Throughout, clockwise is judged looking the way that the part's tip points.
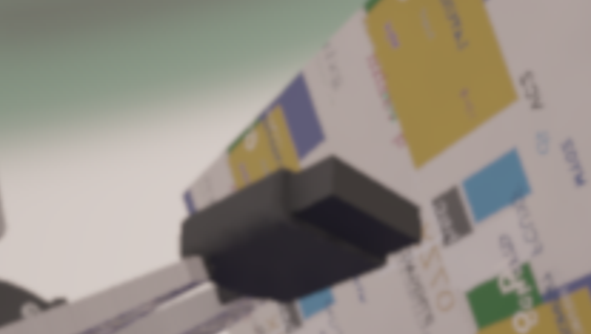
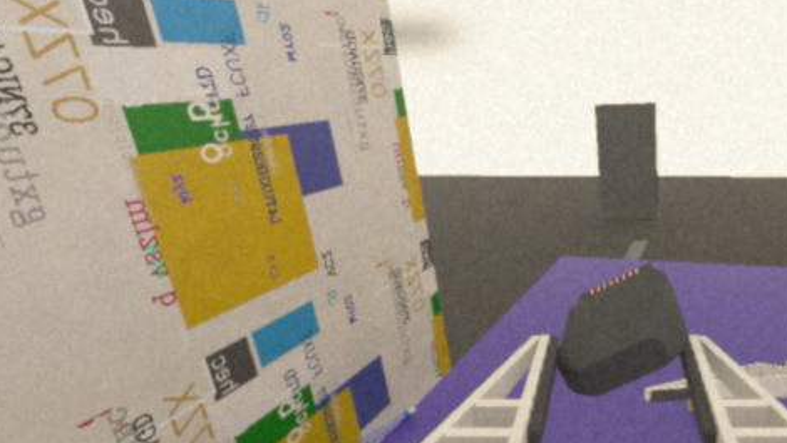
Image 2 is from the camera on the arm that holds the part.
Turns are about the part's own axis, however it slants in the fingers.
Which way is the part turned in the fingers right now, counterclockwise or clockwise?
Counterclockwise
